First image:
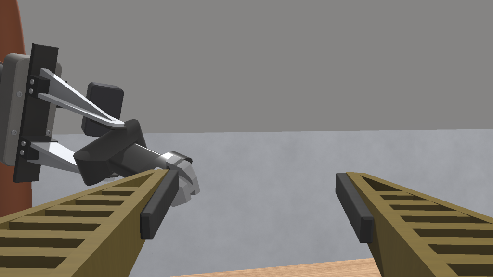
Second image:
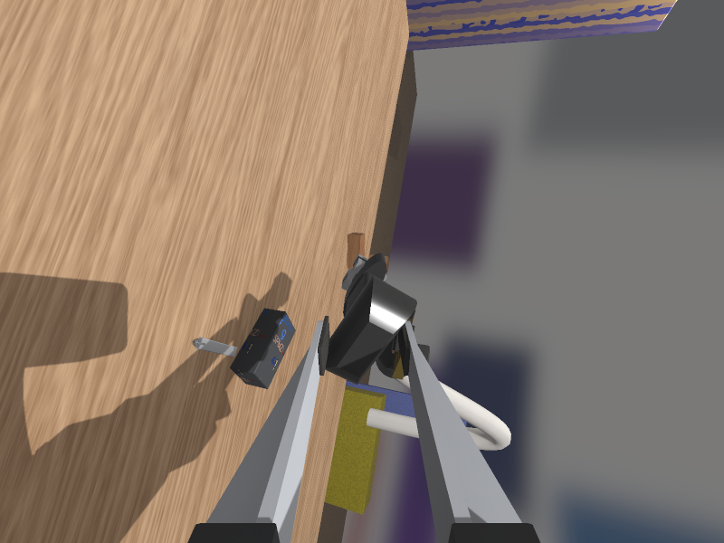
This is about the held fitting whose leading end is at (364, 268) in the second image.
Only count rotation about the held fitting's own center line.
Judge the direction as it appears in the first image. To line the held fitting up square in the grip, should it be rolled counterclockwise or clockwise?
Clockwise
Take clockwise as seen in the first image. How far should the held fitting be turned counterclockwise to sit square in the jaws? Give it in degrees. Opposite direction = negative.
-31
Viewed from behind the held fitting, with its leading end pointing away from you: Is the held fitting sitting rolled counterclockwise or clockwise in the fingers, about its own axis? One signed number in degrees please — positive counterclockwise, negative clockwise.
-31
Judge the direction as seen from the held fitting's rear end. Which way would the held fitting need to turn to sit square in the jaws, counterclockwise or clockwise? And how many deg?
Counterclockwise, 31°
